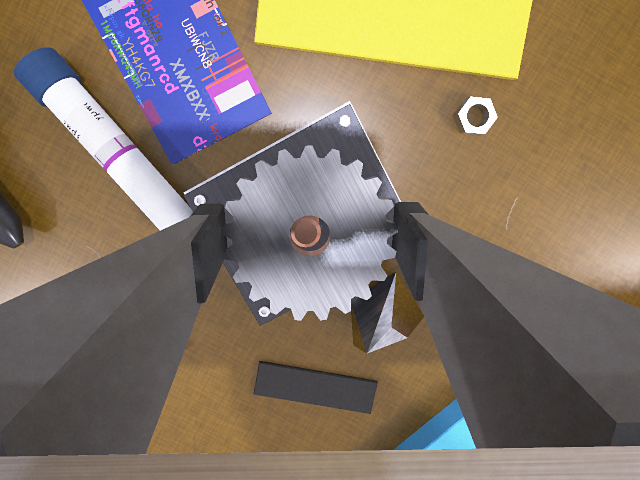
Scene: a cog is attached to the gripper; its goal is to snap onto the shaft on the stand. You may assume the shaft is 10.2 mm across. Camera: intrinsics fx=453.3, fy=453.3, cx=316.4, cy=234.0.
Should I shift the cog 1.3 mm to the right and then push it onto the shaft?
No. That move goes the wrong way. Shift the cog 1.3 mm to the left. Then push it straight on.
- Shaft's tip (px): [305, 233]
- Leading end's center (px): [309, 231]
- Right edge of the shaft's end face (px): [317, 233]
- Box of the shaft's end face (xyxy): [294, 221, 317, 244]
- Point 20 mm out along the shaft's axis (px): [305, 243]
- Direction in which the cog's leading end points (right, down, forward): [-0.02, -0.16, 0.99]
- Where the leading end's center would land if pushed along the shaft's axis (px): [309, 231]
